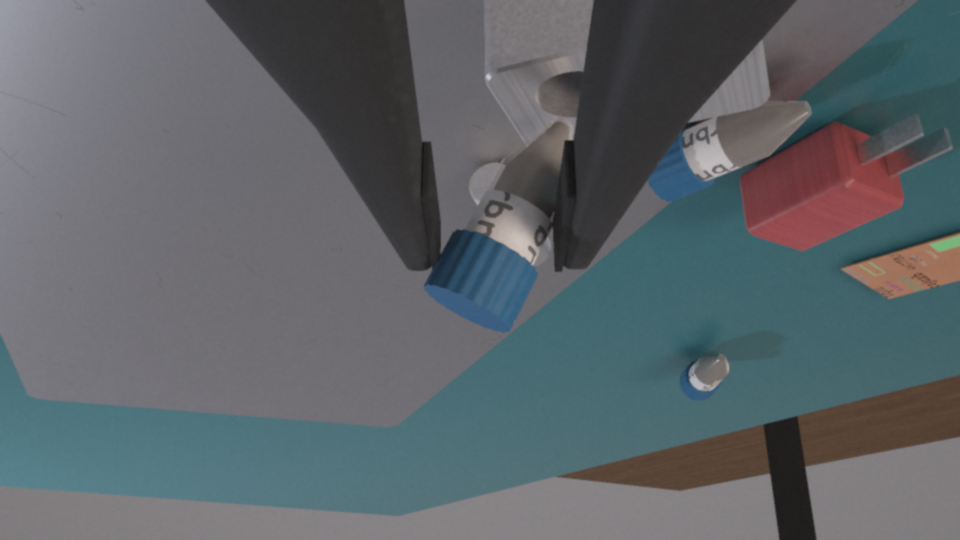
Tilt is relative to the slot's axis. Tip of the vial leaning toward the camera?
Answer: Yes

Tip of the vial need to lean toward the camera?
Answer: No

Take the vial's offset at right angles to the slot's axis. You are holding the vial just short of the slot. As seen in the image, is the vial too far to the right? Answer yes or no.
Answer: No

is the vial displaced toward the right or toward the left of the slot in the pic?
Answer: toward the left

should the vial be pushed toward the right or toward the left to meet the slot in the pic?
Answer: toward the right

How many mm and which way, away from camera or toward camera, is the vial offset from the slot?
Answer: 3.2 mm away from the camera.

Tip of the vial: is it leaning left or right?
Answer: Right.

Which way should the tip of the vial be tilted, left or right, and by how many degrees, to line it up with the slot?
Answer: Left, 28 degrees
